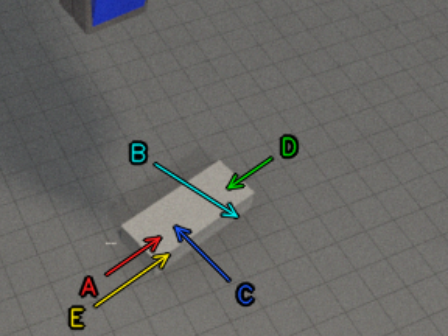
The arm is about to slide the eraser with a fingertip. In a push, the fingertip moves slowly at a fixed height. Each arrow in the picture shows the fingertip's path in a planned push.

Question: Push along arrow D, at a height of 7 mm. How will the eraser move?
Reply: It slides along with almost no turn.
